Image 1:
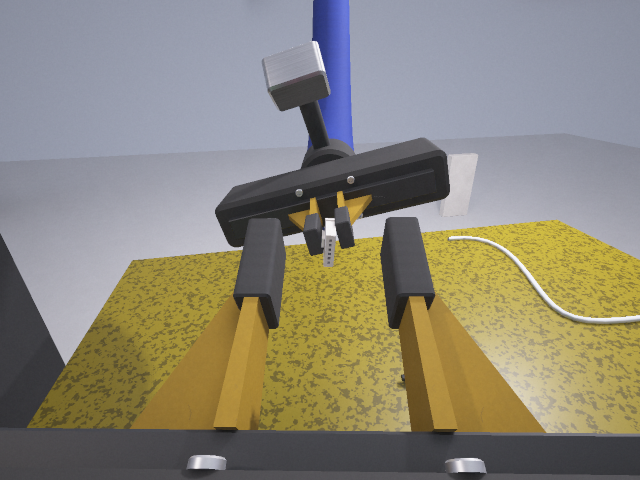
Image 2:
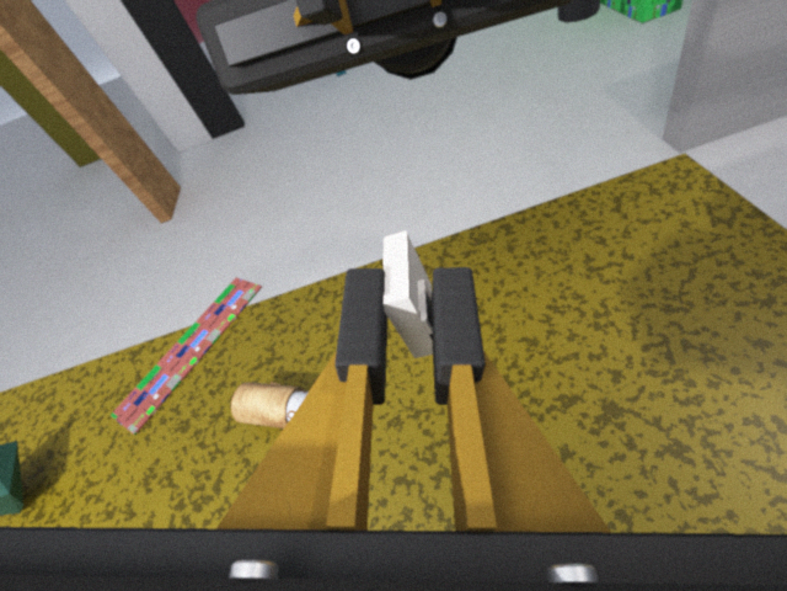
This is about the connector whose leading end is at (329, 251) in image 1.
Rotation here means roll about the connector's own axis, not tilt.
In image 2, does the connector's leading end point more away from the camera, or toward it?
away
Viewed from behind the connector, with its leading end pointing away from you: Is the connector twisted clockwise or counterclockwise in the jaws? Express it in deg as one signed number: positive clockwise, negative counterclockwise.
-19
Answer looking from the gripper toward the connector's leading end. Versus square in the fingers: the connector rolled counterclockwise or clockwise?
counterclockwise
